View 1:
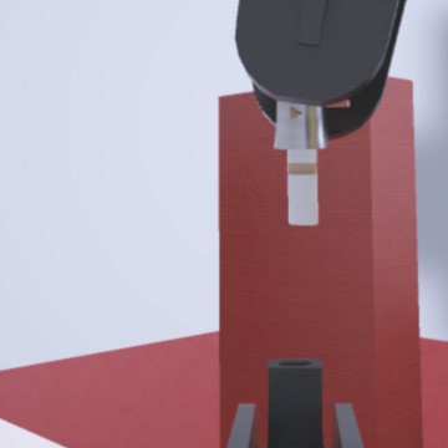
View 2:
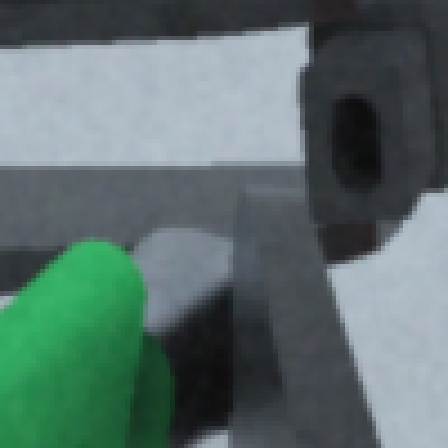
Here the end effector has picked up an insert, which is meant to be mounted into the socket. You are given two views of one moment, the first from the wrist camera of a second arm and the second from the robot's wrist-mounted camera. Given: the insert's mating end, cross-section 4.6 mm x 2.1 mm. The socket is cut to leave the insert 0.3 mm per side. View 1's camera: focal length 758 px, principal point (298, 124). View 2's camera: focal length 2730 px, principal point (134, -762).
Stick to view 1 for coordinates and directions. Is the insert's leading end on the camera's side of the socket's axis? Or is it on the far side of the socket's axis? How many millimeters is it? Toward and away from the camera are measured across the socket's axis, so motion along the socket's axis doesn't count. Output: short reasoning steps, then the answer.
View 1: tip at (303, 223), socket at (294, 363)
View 2: tip at (286, 266), socket at (354, 145)
Let g be the gap along the axis, d the offset away from view 1's camera, and s the offset to the right in view 1
s ≈ 1.5 mm
In view 1 it looks 20.8 mm out along the axis: 0.98 g + 0.22 d = 20.8
In view 2 it looks 0.4 mm across the axis (right is positive): 0.79 d + 0.62 s = 0.4
Solving: g = 21.4 mm, d = -0.7 mm
=> Camera's side, 0.7 mm
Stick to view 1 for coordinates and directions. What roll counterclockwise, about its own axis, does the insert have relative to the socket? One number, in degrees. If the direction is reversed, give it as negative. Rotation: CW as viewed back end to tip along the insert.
-15
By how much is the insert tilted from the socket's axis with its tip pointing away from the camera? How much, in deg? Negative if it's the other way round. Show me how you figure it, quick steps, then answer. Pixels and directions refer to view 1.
If it were straight, the insert would be seen about 88° from end-on
It's seen about 77° from end-on
Its back end leans 88 - 77 = 11° towards the camera, so its tip points away from the camera
=> 11
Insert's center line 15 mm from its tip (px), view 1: (301, 128)
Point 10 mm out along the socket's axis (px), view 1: (294, 297)
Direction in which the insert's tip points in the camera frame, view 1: [0.02, 1.00, 0.09]
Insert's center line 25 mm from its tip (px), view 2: (81, 409)
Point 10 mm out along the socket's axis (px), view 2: (329, 183)
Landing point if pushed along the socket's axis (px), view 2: (346, 172)
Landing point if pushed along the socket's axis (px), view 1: (304, 364)
